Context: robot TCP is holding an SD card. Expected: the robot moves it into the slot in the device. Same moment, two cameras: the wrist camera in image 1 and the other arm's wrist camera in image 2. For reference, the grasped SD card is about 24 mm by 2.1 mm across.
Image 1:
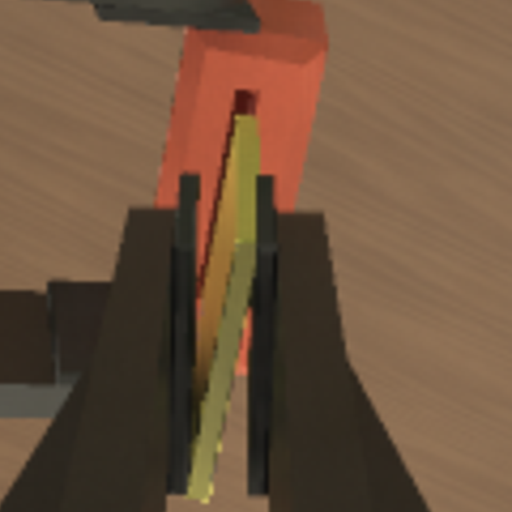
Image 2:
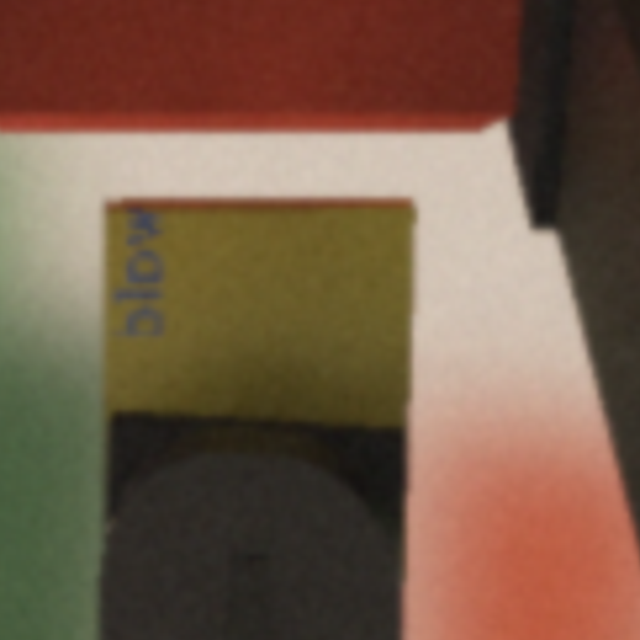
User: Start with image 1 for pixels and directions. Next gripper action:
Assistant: It's lined up and straight, so push it straight in.

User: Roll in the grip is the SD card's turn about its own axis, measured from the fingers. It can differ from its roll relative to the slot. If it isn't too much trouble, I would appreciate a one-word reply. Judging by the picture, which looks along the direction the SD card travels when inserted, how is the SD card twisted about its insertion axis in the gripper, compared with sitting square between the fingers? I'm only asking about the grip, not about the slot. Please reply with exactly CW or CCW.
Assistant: CW

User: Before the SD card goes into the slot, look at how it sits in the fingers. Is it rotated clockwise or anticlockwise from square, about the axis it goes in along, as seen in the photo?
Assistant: It's rotated clockwise from square.
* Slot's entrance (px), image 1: (226,197)
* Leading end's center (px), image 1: (226,224)
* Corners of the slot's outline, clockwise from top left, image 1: (235,88), (259,92), (217,302), (194,298)
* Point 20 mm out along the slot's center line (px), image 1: (223,276)
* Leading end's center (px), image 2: (259,201)
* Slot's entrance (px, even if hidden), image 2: (261,110)
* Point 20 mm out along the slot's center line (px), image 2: (257,358)
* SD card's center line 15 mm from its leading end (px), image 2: (256,385)
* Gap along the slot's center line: 7.3 mm
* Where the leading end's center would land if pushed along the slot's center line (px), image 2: (260,109)
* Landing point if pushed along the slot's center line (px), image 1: (227,198)
